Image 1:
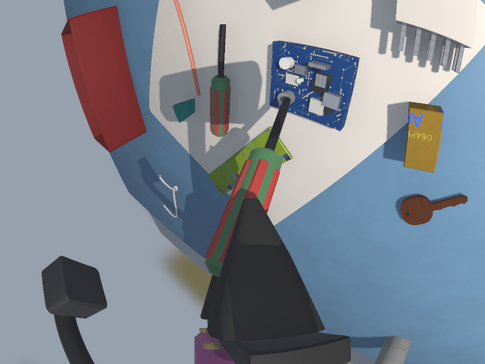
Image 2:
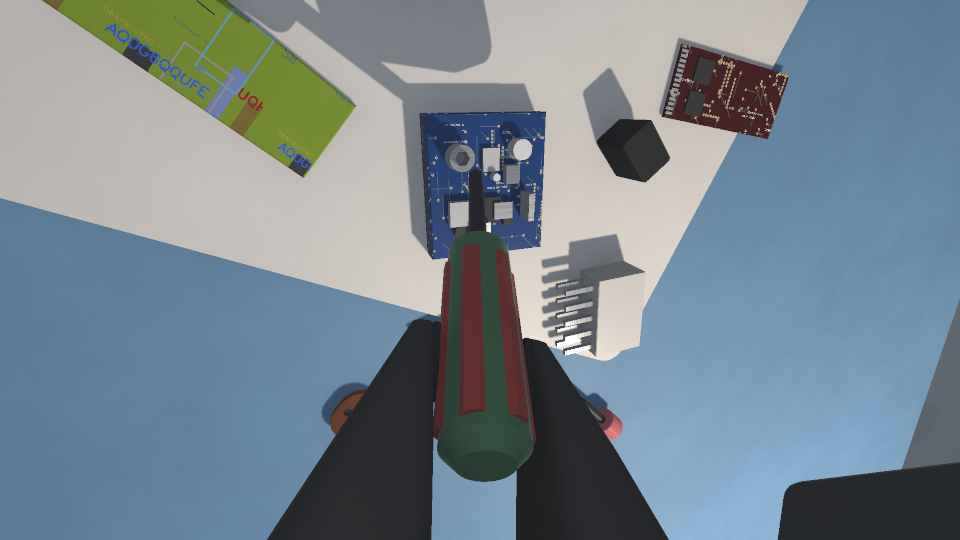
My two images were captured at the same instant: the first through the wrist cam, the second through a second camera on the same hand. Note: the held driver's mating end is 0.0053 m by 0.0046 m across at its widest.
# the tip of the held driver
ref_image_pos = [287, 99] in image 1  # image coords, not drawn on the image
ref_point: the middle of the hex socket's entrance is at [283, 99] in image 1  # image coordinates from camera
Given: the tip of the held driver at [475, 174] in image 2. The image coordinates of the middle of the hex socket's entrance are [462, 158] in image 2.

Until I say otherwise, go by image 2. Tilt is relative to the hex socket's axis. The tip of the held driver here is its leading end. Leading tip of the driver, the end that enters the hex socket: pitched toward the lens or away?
Away

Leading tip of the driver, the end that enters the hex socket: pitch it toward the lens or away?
Toward the lens

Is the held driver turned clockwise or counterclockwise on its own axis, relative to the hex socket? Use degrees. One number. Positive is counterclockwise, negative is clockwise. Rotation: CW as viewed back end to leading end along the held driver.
-20

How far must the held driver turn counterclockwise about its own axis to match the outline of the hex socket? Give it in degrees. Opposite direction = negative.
20

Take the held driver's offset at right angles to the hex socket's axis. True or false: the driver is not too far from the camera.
False

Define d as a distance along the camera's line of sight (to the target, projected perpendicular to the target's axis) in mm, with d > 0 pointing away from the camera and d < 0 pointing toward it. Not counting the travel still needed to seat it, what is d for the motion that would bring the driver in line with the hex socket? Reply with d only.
-5
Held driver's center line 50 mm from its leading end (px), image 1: [265, 160]
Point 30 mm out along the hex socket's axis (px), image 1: [256, 113]
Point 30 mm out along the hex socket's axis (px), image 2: [490, 168]
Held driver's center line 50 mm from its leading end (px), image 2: [478, 258]
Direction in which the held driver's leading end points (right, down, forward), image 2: [-0.02, -0.62, 0.78]
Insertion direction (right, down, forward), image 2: [-0.32, -0.33, 0.89]
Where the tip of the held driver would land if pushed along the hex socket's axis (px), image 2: [471, 172]
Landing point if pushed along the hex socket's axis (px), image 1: [291, 97]

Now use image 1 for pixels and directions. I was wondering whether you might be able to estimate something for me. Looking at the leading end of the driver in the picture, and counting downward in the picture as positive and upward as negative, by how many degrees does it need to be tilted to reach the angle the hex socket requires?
+25°

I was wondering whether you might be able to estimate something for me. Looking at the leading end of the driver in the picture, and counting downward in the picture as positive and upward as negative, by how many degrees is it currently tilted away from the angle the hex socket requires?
-25°
